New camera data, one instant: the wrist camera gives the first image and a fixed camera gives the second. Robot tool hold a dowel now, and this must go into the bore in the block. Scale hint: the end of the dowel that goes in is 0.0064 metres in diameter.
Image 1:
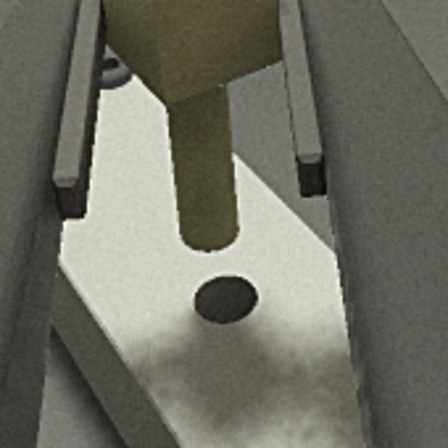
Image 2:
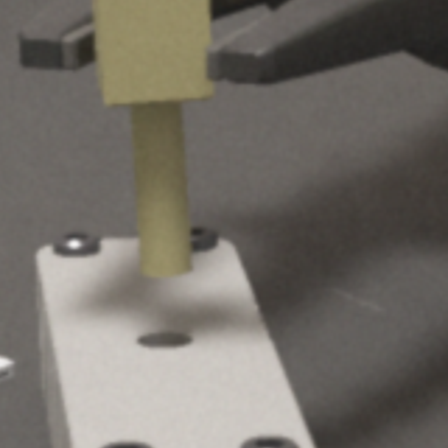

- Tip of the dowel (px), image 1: (209, 231)
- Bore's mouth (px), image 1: (225, 298)
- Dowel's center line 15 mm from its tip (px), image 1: (198, 116)
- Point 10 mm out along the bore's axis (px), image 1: (215, 228)
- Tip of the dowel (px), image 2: (166, 270)
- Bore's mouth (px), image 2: (164, 340)
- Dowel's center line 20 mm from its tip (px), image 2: (156, 112)
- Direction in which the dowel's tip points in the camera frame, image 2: [0.09, 0.97, 0.21]
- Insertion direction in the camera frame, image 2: [0.06, 0.97, 0.23]
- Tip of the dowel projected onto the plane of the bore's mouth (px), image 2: (168, 342)
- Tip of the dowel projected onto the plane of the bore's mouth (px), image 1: (219, 296)
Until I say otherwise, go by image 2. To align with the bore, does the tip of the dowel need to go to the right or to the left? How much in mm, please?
Left, 0.5 mm
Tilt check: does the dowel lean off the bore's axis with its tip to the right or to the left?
Right
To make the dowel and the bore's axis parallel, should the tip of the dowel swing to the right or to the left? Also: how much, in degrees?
Left, 2 degrees
